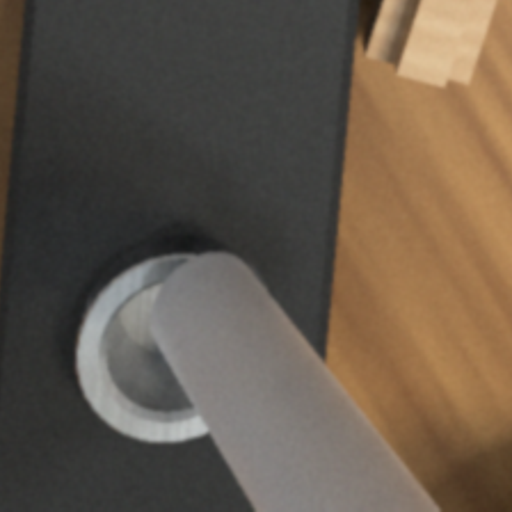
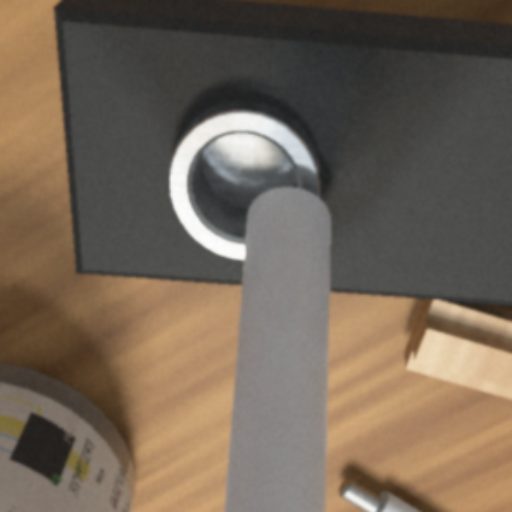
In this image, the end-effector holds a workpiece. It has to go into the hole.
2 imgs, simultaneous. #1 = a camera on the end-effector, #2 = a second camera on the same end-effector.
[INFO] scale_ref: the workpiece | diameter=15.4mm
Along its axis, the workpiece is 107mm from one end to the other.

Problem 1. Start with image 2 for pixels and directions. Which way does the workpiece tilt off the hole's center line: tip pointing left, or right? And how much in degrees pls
Left, 4 deg
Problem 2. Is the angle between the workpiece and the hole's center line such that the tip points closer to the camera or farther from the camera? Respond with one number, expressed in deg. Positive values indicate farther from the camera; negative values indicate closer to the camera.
-20
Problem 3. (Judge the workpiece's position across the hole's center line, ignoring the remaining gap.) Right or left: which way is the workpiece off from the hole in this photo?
It's off to the right.
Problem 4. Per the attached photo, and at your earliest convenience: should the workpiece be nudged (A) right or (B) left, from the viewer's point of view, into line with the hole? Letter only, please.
B
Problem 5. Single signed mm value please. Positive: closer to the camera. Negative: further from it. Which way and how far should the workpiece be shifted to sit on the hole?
3
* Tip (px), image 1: [204, 306]
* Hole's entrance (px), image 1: [174, 350]
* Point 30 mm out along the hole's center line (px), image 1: [157, 480]
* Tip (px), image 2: [289, 220]
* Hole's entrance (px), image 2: [244, 189]
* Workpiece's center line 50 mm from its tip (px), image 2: [278, 438]
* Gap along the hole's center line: 4 mm
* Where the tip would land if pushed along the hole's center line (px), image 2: [290, 212]
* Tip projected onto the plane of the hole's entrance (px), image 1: [205, 291]
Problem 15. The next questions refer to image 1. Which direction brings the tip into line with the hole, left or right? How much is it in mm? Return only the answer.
Left, 4 mm
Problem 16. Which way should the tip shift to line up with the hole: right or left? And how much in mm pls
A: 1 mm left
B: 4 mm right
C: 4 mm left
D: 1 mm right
C
